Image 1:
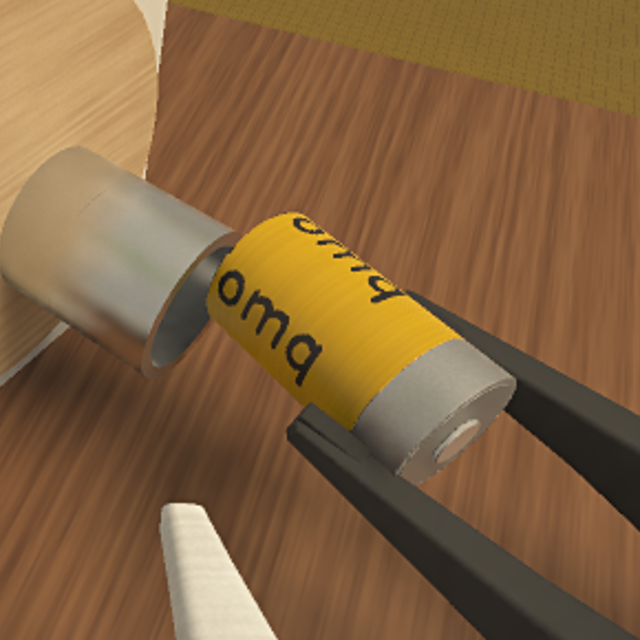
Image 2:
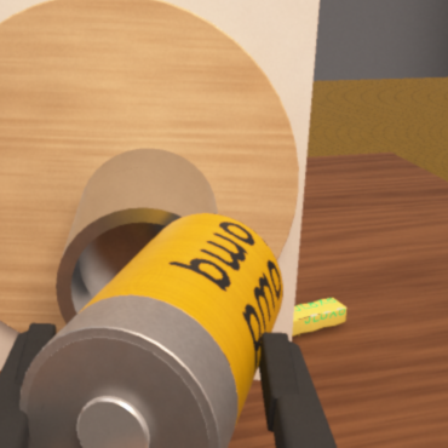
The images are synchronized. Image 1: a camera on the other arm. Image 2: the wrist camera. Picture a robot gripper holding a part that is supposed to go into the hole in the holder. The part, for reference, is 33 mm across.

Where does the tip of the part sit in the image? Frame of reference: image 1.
x=258, y=269
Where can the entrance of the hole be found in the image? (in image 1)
x=193, y=308
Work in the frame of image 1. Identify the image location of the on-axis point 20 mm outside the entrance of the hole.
x=261, y=350
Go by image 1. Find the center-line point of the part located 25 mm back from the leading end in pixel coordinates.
x=329, y=331
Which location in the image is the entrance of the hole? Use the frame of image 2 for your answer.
x=142, y=289
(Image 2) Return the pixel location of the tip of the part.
x=212, y=282
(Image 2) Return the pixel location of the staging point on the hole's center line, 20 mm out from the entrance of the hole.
x=139, y=334
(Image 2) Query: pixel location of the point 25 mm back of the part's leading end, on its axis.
x=181, y=328
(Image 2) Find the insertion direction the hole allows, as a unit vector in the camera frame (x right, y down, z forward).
[0.01, -0.22, 0.98]
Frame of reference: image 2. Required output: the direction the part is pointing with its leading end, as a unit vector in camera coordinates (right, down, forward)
[0.31, -0.13, 0.94]
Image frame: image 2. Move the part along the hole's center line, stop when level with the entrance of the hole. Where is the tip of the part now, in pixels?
x=210, y=268
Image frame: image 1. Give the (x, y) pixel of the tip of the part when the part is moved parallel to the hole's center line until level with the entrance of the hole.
x=235, y=256
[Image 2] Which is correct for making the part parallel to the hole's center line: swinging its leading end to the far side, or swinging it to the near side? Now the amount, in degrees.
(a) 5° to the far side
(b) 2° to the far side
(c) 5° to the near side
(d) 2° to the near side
c
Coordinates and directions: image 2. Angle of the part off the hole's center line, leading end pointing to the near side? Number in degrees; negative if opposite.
-5
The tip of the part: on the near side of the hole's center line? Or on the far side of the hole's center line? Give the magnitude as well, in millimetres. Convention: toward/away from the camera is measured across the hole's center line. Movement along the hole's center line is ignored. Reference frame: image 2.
Near side, 5.3 mm
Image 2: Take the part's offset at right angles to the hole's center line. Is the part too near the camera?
Yes
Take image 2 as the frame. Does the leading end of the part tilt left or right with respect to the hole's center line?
Right
